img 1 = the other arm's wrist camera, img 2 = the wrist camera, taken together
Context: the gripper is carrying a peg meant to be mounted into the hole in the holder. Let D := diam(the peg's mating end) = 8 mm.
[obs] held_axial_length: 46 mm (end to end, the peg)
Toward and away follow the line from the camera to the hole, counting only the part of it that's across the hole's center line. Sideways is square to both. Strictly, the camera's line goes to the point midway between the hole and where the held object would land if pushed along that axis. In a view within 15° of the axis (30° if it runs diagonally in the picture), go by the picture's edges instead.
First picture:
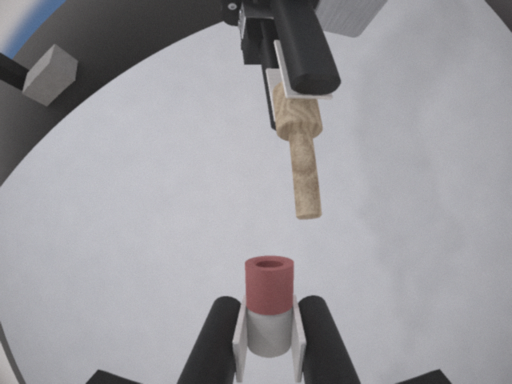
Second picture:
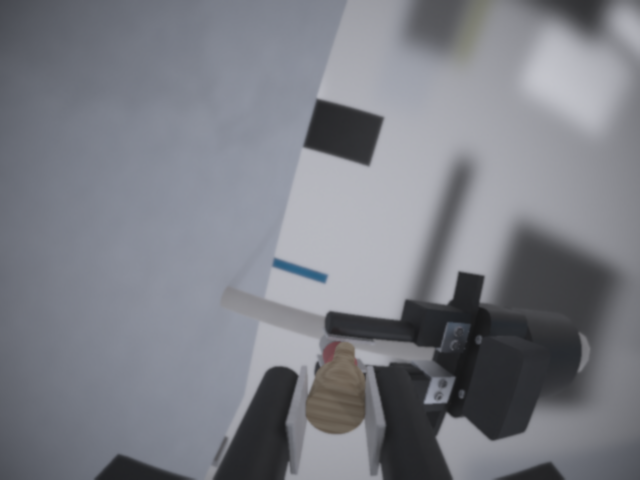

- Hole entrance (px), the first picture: (269, 262)
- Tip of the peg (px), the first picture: (309, 218)
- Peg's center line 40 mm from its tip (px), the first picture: (295, 104)
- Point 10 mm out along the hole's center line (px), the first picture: (269, 229)
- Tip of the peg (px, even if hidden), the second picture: (345, 350)
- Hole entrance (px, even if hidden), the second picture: (341, 365)
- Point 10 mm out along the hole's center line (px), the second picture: (346, 375)
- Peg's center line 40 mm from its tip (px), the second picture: (336, 400)
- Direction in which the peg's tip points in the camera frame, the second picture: [0.14, 0.01, 0.99]
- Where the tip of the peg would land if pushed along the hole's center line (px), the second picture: (340, 340)
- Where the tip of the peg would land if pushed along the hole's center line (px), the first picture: (308, 257)

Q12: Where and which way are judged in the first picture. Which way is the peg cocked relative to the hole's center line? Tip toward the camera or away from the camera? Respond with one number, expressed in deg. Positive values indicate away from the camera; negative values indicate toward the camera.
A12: -14

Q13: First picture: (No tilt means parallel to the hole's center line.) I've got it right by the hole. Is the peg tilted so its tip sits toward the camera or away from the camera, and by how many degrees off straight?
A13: Tip toward the camera, 14°

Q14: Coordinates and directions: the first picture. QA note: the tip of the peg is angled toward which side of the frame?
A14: Right

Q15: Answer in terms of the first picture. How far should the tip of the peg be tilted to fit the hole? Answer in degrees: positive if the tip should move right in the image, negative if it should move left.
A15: -4°

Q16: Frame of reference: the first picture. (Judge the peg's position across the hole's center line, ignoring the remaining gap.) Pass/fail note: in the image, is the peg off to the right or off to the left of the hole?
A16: Off to the right

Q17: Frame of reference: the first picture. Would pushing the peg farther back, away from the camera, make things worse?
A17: Yes

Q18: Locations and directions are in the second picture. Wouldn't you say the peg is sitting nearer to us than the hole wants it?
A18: Yes

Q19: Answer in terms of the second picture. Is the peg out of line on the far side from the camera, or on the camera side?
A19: On the camera side, 11.9 mm.

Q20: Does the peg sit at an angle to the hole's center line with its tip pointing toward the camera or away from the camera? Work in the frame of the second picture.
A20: Away
